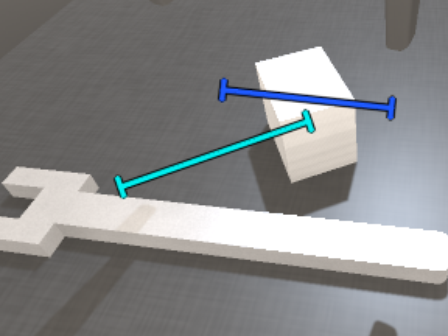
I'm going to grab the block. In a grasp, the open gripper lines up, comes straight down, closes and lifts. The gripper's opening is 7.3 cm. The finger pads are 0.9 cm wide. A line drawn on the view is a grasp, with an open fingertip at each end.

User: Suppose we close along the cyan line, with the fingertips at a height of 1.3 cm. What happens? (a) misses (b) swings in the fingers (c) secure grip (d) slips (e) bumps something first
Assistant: e
